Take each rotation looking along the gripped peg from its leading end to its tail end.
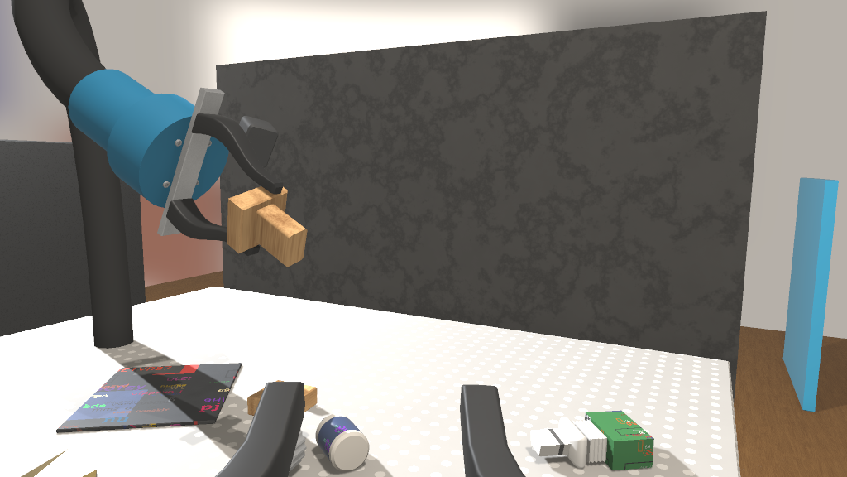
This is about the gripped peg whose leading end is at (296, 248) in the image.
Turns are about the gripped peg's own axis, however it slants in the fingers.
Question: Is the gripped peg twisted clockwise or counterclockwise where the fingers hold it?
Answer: Counterclockwise
